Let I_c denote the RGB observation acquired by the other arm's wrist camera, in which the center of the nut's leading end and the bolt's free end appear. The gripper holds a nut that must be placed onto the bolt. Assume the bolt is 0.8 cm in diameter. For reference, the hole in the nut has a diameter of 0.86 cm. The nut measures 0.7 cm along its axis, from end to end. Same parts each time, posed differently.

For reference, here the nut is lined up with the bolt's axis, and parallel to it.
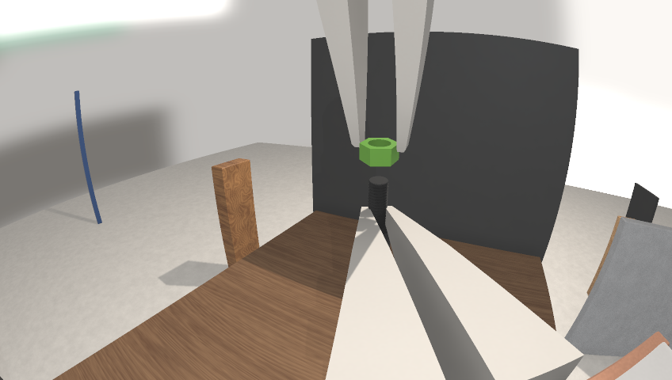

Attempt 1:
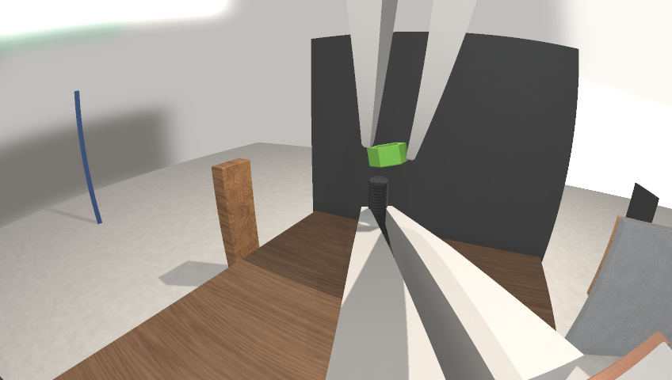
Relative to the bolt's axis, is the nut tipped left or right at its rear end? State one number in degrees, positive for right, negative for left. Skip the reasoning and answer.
-11
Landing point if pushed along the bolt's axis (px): (388, 181)
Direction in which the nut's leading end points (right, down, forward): [0.19, 0.96, 0.21]

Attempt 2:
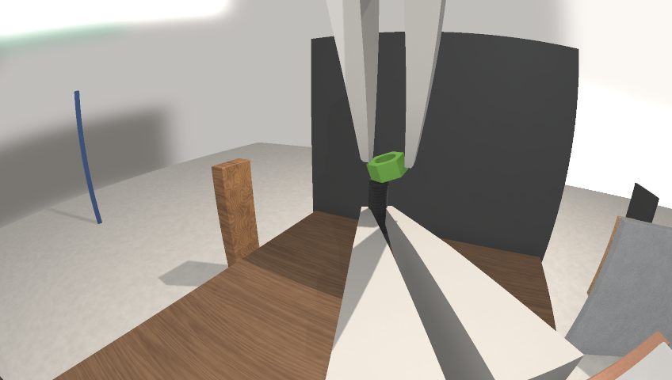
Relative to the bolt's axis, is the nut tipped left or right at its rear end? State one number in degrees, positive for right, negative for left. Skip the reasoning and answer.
-19
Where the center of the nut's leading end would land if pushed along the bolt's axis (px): (389, 181)
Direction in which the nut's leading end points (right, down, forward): [0.34, 0.88, 0.32]

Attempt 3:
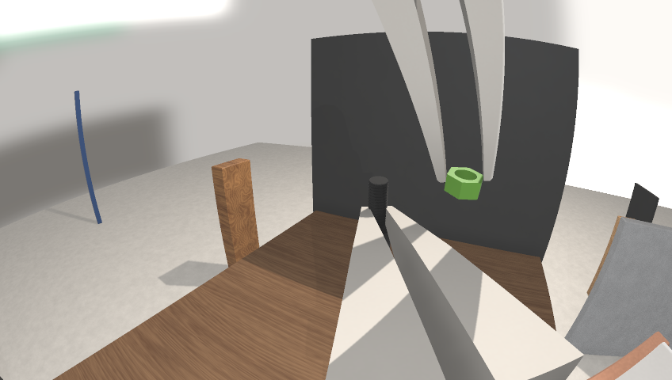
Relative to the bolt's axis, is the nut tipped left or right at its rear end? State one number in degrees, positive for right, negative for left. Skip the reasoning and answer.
2
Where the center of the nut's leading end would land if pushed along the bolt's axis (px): (462, 192)
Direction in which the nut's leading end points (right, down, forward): [0.02, 0.88, 0.48]

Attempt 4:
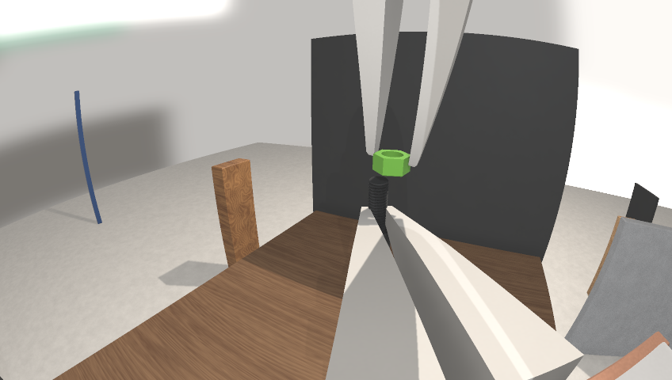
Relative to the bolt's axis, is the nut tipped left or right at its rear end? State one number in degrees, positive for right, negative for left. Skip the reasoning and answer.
2
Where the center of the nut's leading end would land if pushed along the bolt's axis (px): (390, 178)
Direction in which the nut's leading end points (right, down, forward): [0.00, 0.92, 0.39]

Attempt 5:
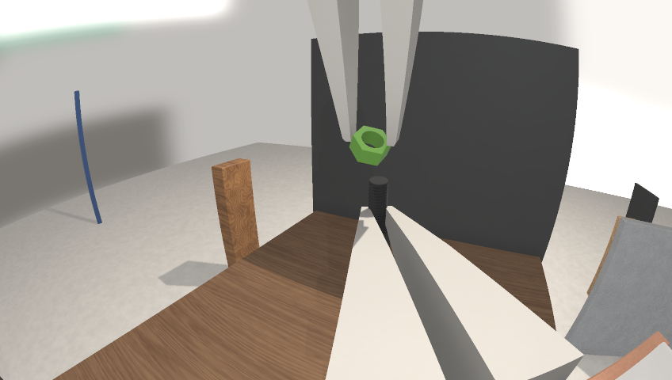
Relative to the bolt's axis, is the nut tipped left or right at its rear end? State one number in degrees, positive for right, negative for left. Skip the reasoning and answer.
16
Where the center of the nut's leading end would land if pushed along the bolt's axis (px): (367, 177)
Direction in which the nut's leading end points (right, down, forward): [-0.18, 0.55, 0.81]

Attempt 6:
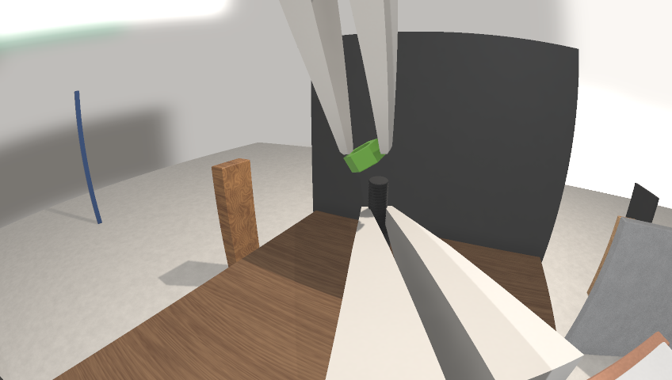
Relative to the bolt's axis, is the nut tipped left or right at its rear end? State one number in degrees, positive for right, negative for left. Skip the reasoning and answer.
-31
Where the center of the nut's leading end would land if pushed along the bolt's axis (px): (369, 179)
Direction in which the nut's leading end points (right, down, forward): [0.52, 0.83, 0.20]

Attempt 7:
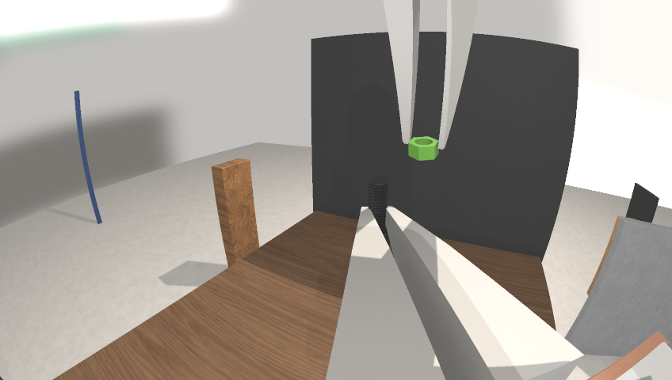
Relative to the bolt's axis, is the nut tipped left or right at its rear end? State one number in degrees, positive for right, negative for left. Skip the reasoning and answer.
-5
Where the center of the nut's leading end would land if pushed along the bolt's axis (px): (423, 156)
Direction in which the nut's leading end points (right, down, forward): [0.13, 0.86, 0.50]
